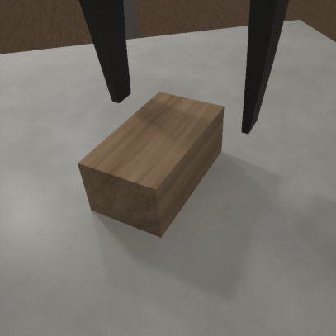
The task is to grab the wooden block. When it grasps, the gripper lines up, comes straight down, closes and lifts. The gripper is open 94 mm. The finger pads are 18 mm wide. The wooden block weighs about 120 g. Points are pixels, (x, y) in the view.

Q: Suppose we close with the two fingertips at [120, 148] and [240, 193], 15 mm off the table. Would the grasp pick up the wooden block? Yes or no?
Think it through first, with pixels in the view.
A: Way in: clear.
The fingers overlap it by 24 mm from their tips.
Width at the pads: 52 mm
Once gripped, the pads press on it head-on.
Weight: about 120 g
Center of mass: [160, 156], 1 mm horizontally from the middle of where it's gripped
The pads can hold that.
Answer: Yes
